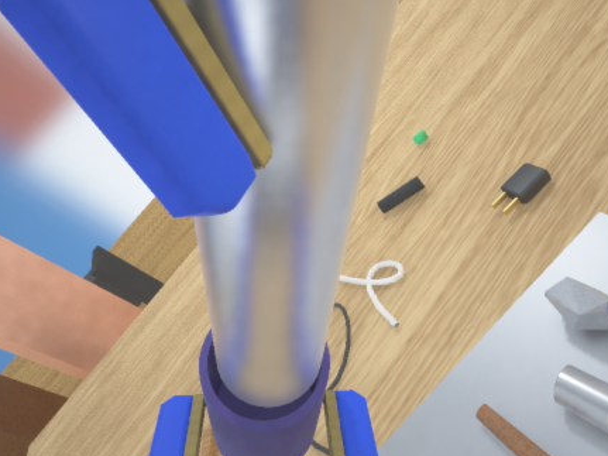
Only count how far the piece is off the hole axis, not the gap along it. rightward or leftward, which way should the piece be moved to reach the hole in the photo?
leftward

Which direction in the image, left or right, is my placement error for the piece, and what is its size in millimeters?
Right, 1 mm
